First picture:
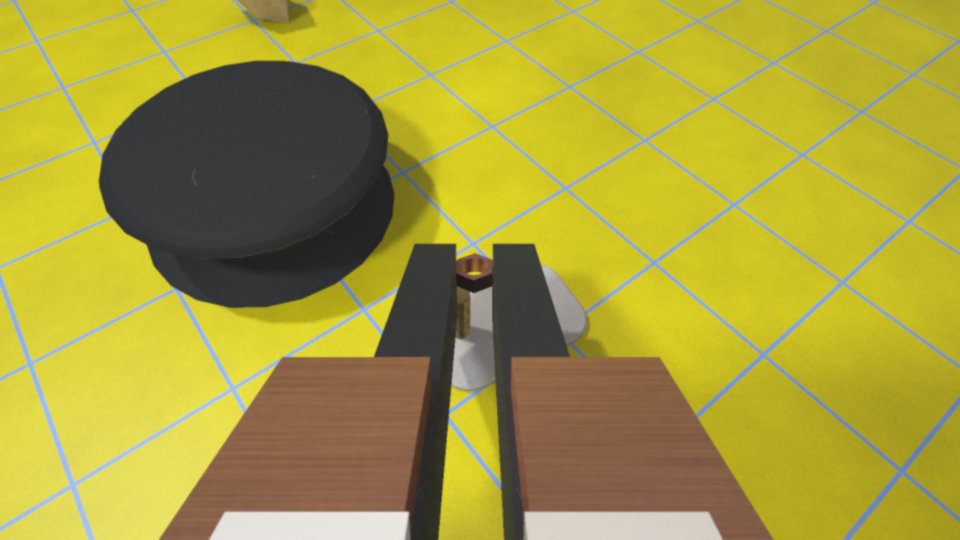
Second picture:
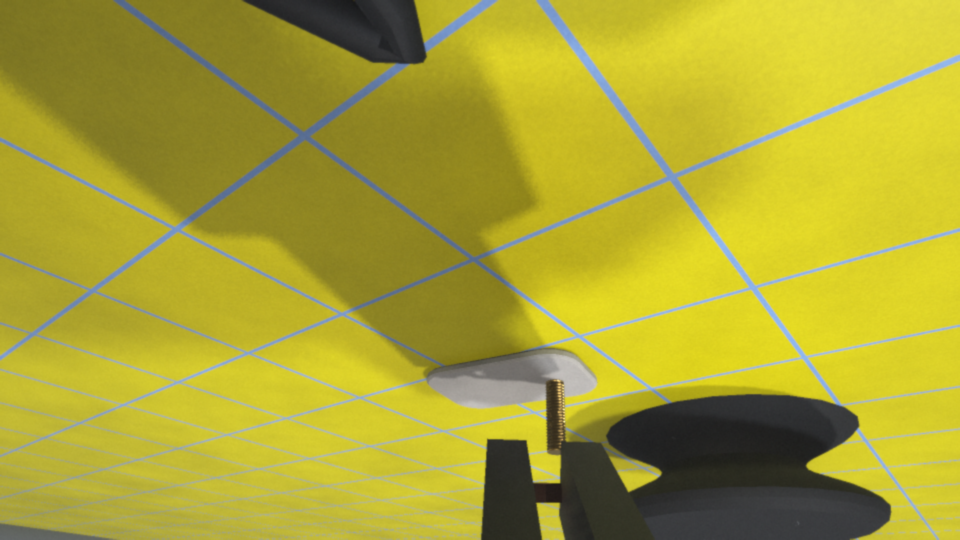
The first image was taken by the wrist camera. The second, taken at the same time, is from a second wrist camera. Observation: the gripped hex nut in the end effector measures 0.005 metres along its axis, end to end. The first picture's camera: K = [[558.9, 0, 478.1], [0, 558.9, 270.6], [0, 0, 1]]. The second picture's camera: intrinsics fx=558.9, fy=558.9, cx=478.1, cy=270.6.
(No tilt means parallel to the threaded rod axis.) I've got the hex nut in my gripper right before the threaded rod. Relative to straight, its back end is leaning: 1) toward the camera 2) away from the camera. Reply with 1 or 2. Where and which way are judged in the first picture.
2
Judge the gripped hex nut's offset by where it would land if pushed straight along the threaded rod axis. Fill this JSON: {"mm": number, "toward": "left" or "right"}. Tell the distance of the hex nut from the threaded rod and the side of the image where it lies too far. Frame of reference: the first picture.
{"mm": 4.1, "toward": "right"}
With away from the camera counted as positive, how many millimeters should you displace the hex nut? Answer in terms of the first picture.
1.3 mm
